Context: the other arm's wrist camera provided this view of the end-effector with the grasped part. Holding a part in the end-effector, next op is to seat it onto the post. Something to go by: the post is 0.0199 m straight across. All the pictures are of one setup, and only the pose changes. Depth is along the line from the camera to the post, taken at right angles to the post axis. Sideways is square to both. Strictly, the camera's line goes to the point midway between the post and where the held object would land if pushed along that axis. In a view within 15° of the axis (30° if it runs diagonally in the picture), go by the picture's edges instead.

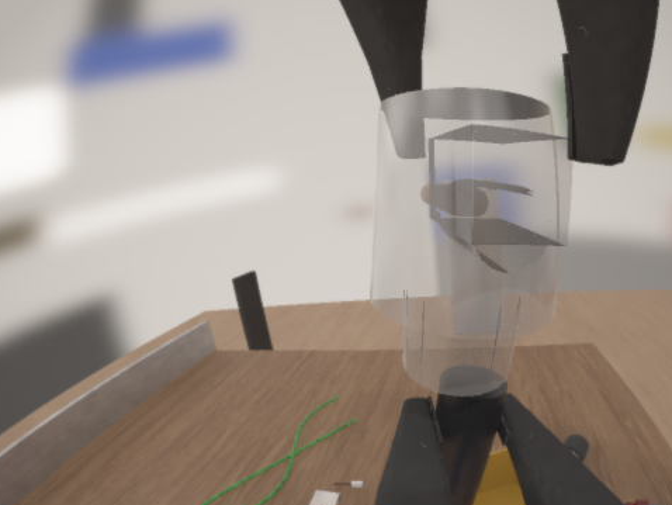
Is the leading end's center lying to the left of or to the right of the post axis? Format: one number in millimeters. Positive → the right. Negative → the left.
-6
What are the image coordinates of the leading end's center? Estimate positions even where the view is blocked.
[456, 363]
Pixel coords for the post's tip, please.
[474, 380]
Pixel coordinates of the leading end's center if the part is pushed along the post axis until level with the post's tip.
[454, 378]
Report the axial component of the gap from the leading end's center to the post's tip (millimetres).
5 mm

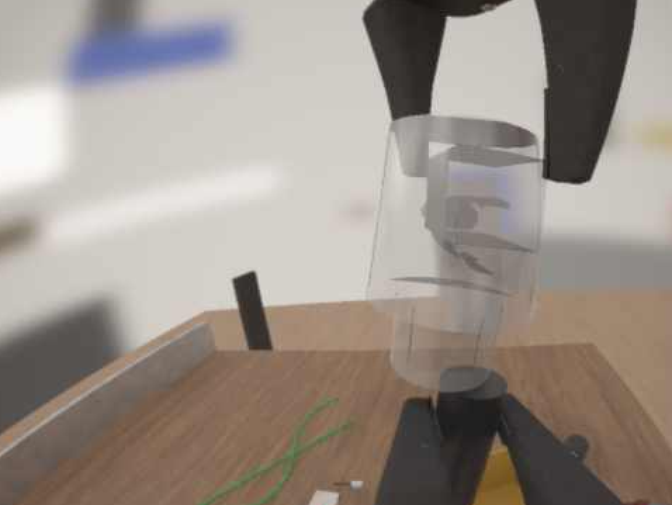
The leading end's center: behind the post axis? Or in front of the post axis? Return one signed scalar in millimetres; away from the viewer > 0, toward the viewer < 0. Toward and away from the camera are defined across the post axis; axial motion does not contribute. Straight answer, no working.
5
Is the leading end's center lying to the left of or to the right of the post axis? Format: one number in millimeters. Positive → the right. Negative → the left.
-11
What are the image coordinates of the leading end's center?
[440, 364]
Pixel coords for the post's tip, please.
[474, 380]
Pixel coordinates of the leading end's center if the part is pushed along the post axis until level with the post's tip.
[439, 368]
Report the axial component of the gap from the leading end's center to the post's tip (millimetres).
1 mm

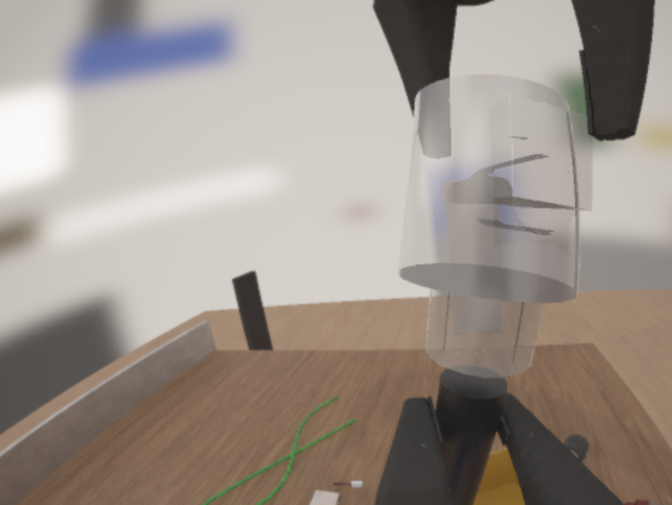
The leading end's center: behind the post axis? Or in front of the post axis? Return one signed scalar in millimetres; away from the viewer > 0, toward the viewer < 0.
0
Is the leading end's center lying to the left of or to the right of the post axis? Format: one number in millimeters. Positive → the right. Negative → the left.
0
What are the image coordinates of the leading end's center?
[478, 352]
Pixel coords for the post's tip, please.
[474, 380]
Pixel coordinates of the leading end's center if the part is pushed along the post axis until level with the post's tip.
[474, 380]
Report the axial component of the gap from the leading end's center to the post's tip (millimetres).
9 mm

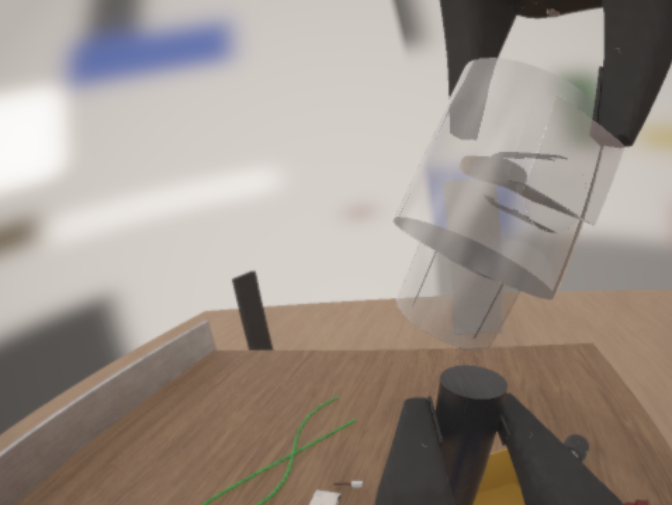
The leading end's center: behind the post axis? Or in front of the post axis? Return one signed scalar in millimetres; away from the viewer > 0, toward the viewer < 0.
4
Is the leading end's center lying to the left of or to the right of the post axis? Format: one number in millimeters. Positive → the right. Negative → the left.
-11
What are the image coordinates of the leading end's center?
[445, 318]
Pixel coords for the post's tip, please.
[474, 380]
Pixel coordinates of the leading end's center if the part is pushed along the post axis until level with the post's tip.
[439, 369]
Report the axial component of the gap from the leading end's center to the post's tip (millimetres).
16 mm

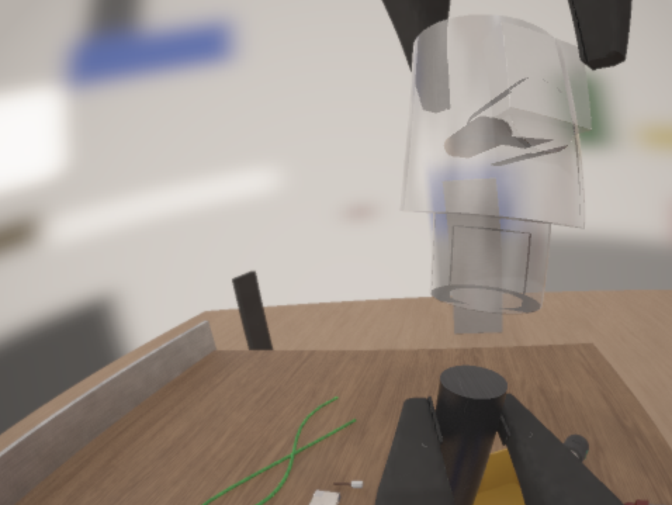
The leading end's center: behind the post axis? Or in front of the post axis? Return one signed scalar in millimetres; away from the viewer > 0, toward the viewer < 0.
0
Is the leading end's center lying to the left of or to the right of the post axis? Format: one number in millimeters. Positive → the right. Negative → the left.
0
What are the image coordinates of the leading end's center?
[486, 297]
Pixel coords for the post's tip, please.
[474, 380]
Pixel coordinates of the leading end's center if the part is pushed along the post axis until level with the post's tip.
[474, 380]
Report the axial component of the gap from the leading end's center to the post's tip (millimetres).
24 mm

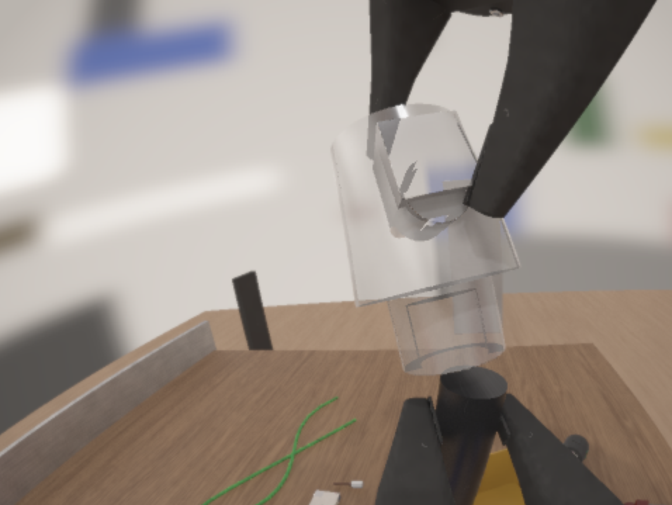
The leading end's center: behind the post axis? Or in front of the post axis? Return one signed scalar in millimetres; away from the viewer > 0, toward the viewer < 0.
2
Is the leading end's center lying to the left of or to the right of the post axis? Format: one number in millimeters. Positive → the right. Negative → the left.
-7
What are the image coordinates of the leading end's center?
[454, 357]
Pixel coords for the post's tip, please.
[474, 380]
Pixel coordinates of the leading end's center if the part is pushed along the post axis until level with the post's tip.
[451, 374]
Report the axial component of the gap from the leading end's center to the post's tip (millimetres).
6 mm

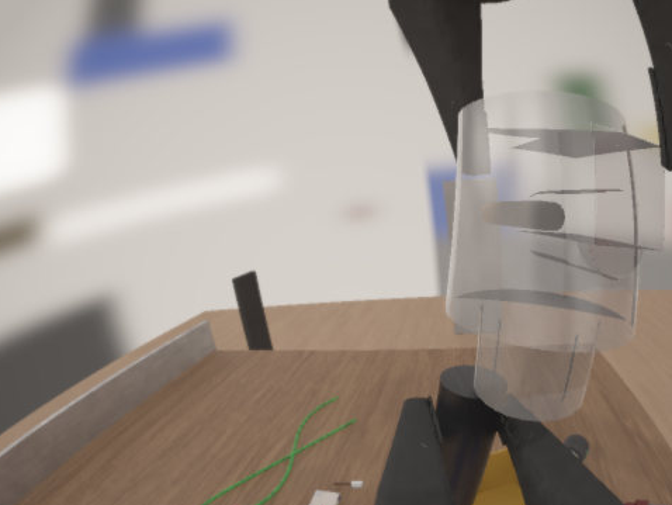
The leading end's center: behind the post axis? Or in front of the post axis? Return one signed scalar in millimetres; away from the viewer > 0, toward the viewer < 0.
-5
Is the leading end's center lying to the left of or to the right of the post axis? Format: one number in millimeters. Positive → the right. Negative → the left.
15
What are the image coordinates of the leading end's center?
[528, 388]
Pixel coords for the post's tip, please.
[474, 380]
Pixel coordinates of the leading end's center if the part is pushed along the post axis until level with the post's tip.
[525, 399]
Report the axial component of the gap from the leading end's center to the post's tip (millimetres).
3 mm

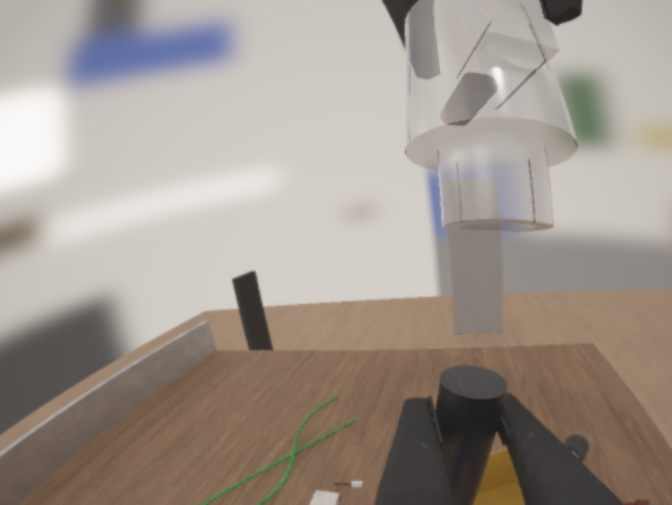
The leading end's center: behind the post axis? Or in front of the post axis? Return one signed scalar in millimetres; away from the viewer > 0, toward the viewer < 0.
5
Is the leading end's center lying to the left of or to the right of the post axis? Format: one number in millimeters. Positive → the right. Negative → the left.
2
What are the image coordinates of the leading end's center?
[498, 227]
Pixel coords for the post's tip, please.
[474, 380]
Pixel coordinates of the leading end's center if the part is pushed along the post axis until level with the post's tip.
[480, 374]
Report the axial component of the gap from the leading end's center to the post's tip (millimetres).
42 mm
